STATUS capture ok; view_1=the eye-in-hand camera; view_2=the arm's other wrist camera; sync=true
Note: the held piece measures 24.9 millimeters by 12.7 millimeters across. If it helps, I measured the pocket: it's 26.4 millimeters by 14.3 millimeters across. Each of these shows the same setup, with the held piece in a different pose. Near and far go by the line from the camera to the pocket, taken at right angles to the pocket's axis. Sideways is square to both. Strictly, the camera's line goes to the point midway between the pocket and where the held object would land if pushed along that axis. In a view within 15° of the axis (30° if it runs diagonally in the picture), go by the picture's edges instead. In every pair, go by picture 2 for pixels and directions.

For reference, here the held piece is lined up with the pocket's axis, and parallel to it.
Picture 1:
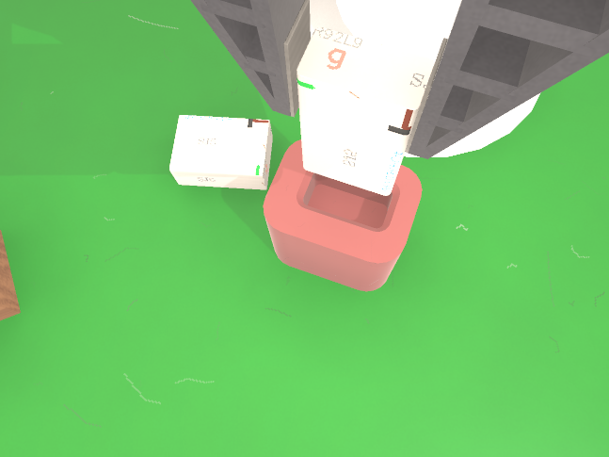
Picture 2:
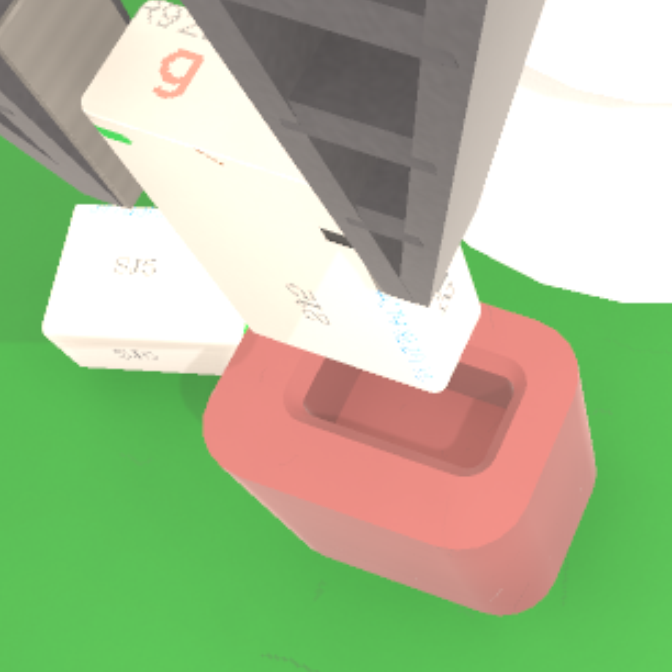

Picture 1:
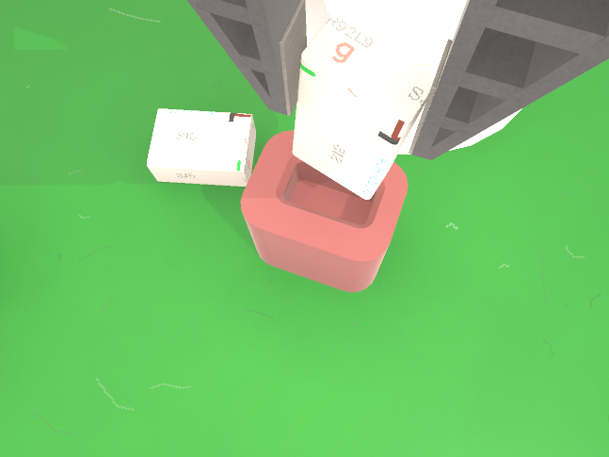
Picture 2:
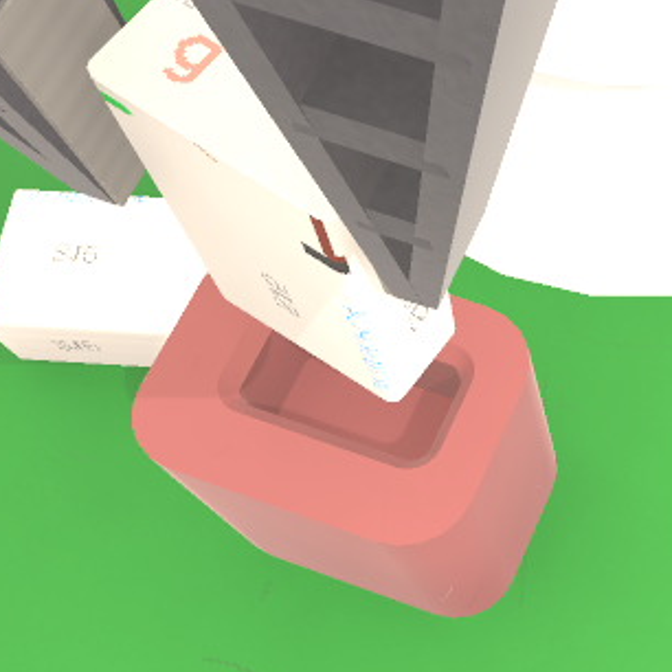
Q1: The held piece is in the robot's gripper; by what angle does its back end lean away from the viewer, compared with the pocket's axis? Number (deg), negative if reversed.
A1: -5
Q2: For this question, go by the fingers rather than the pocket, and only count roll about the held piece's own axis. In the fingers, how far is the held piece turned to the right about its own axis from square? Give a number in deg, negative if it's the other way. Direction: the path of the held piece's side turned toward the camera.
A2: -12
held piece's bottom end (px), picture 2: (339, 309)
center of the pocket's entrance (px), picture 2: (346, 377)

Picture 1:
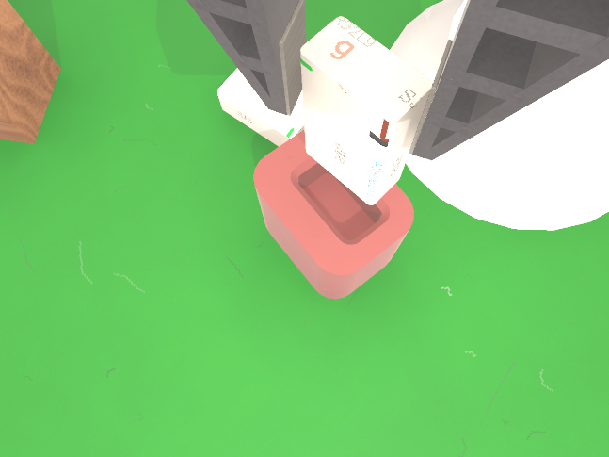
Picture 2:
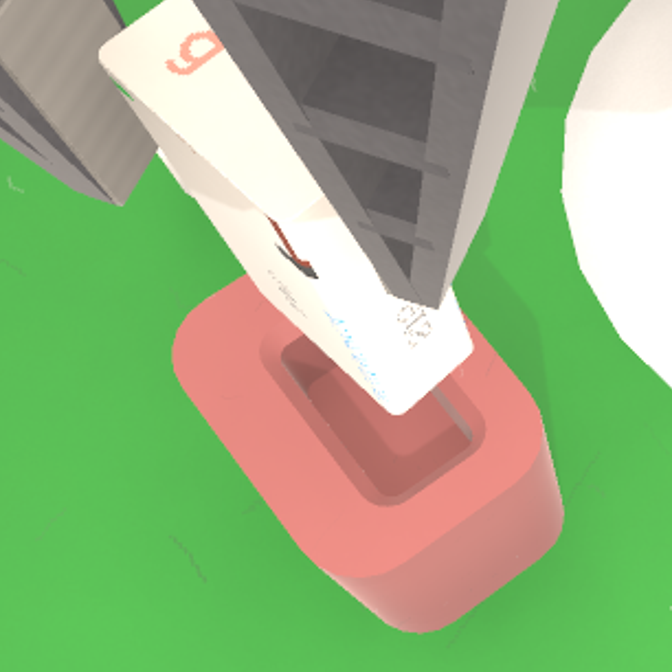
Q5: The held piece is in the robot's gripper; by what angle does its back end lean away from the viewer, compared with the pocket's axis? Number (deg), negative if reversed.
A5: +2
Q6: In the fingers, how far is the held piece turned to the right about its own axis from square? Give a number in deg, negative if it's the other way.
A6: -24
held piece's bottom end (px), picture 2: (365, 317)
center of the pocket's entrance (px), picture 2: (371, 389)
